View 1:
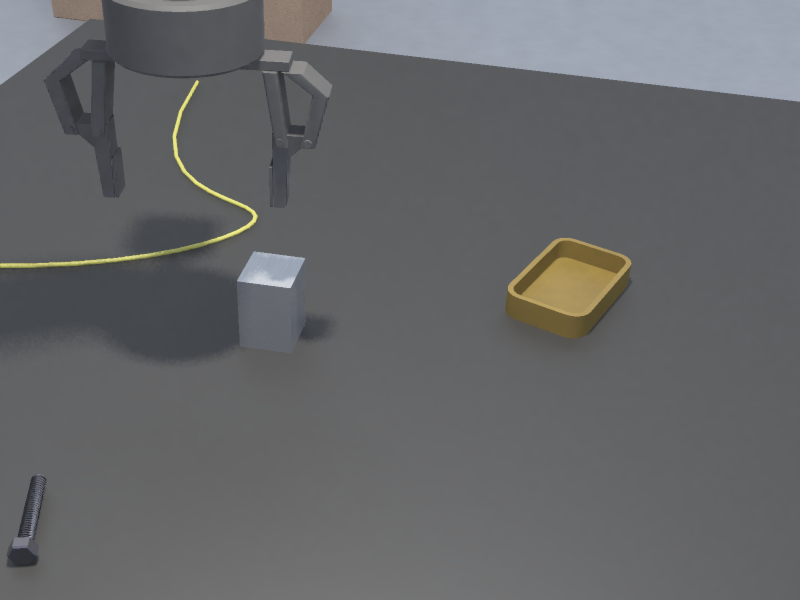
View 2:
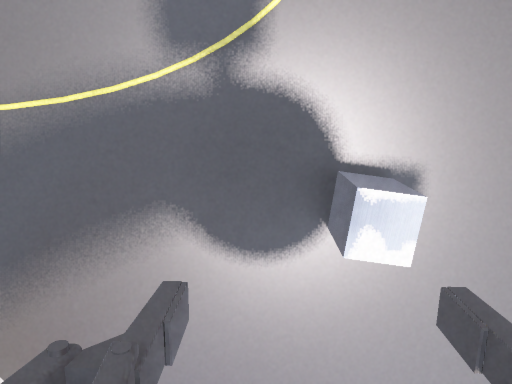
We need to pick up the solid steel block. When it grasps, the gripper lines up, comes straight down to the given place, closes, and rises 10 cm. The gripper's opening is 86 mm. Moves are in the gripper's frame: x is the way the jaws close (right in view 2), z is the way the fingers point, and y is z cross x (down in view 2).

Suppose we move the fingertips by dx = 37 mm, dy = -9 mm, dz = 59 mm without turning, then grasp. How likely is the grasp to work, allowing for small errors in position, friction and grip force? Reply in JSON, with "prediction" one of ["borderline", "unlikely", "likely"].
{"prediction": "likely"}

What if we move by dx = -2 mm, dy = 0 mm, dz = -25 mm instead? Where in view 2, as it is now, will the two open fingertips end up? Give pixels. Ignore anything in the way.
(164, 345) and (472, 352)

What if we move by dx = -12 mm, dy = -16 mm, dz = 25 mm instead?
(171, 232) and (384, 236)

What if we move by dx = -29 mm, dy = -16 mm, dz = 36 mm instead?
(137, 224) and (335, 228)

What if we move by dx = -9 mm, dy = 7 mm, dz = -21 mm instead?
(145, 354) and (435, 361)

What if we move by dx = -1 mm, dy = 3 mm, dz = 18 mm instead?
(195, 284) and (413, 288)

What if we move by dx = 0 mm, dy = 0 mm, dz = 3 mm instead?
(190, 296) and (433, 301)
